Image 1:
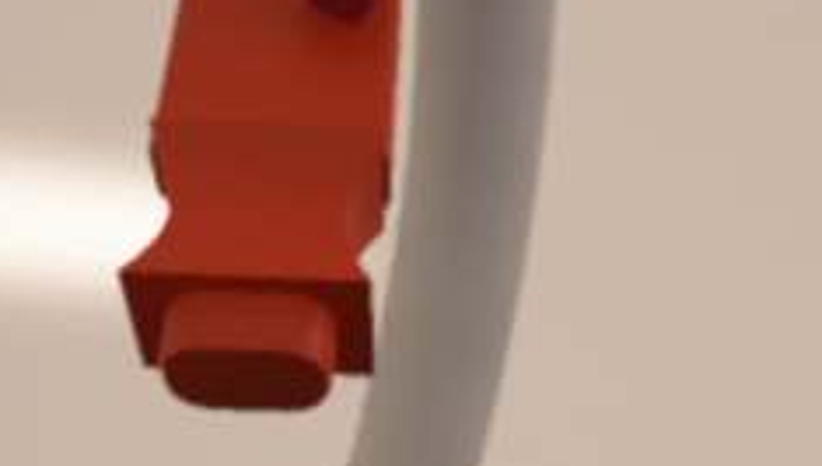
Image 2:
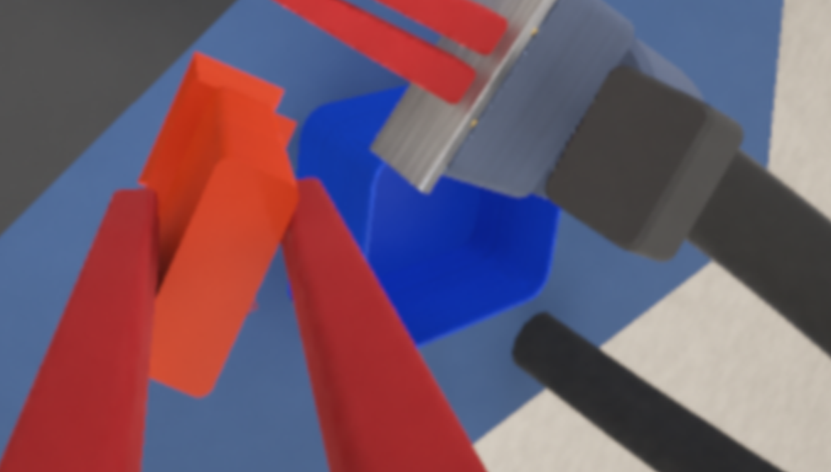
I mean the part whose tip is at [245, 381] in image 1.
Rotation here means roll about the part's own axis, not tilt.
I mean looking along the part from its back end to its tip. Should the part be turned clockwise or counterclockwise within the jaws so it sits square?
Counterclockwise
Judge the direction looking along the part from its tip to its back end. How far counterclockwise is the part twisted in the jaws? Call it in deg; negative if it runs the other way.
27.1
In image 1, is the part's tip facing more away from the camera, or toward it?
Toward
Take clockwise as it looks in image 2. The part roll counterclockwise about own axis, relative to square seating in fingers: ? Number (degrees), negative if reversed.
-27.1
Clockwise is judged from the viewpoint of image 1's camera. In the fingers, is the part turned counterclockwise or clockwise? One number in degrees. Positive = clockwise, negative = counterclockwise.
-27.1
